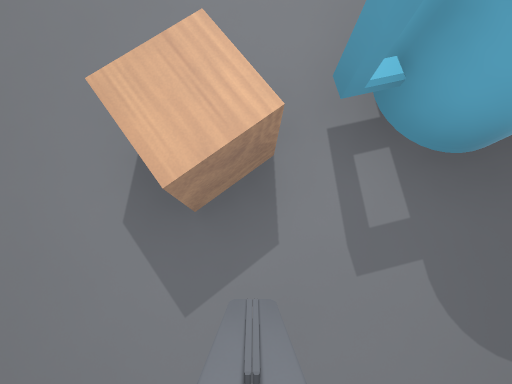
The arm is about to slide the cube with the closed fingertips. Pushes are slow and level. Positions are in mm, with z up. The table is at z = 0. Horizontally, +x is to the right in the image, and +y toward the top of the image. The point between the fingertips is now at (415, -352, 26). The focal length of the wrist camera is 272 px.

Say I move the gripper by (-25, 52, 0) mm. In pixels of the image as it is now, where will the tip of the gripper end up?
(190, 161)

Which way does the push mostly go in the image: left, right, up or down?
up

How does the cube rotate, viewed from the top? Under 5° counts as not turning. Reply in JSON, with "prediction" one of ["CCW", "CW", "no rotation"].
{"prediction": "CW"}

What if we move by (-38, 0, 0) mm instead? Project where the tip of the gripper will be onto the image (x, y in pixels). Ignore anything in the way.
(144, 303)

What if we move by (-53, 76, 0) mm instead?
(123, 106)

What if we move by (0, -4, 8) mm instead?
(252, 321)

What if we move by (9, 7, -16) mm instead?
(275, 279)
